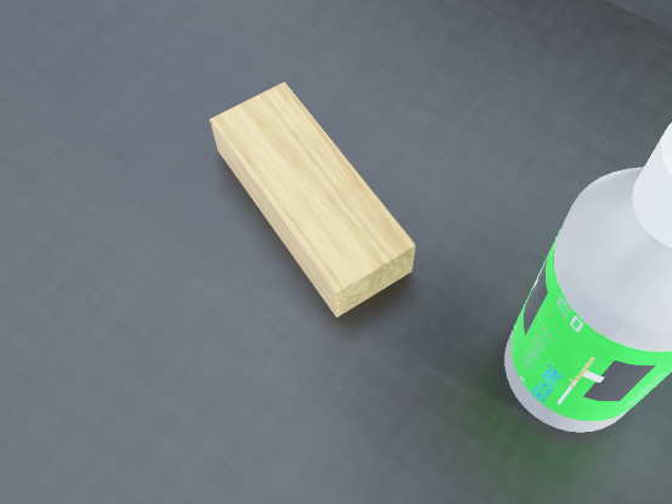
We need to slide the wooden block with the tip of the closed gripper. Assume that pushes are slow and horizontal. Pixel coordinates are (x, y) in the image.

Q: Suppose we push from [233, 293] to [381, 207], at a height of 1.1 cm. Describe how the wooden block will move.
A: It slides, and turns counterclockwise by about 40° (seen from above).
